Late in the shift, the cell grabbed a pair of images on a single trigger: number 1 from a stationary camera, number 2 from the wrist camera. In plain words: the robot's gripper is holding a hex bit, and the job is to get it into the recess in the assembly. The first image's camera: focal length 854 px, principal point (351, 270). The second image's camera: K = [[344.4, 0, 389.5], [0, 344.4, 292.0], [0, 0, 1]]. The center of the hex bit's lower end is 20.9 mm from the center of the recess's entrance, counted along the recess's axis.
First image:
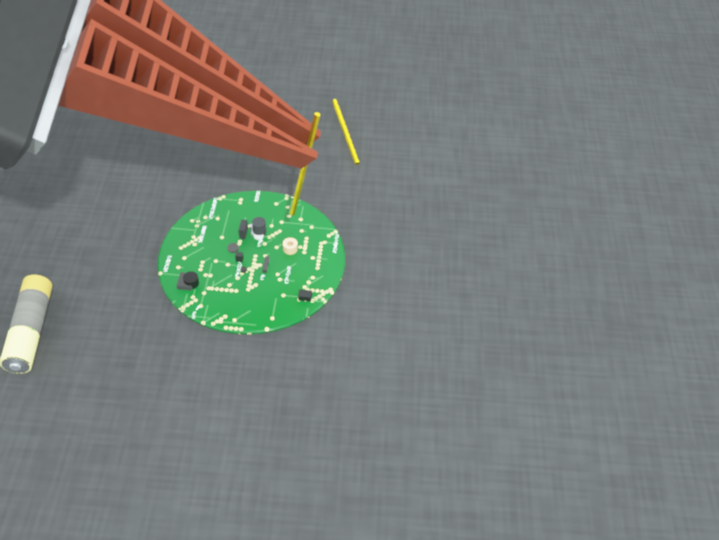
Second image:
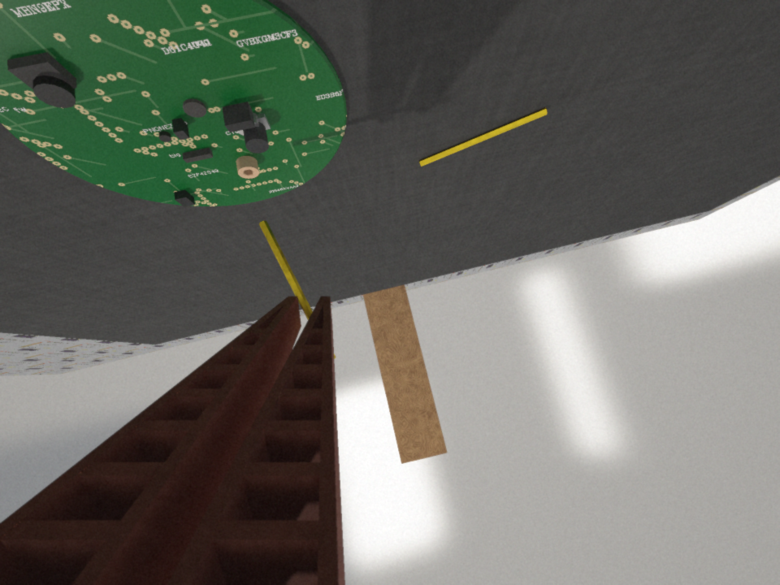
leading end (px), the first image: (292, 214)
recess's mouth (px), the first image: (290, 243)
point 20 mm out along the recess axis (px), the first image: (289, 217)
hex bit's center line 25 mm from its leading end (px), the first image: (302, 173)
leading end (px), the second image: (262, 222)
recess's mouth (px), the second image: (248, 172)
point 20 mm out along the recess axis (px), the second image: (256, 219)
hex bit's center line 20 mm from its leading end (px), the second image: (286, 268)
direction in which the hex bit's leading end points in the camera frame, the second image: [-0.45, -0.89, 0.00]
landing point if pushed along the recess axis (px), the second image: (254, 173)
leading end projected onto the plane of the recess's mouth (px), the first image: (293, 241)
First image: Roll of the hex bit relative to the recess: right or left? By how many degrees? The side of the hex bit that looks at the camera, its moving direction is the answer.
Hard to tell from this view: somewhere between 10° left and 28° right. I'd look again from closer, or from another side.
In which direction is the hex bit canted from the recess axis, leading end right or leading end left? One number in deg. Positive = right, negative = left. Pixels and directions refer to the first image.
-13
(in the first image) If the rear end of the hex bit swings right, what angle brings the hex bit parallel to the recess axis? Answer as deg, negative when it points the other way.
-13
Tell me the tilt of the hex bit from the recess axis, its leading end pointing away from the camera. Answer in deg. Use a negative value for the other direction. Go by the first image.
-12
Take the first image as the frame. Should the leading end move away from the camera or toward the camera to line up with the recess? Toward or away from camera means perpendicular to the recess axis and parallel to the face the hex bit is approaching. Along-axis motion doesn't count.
toward
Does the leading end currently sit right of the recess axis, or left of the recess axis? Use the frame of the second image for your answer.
right
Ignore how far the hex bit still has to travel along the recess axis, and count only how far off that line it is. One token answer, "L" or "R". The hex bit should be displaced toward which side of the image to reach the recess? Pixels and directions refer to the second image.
L
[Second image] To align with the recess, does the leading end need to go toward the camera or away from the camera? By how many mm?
0.9 mm toward
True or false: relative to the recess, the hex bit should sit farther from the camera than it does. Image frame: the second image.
False
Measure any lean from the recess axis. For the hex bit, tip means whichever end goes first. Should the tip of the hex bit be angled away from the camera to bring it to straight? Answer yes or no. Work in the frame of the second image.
yes
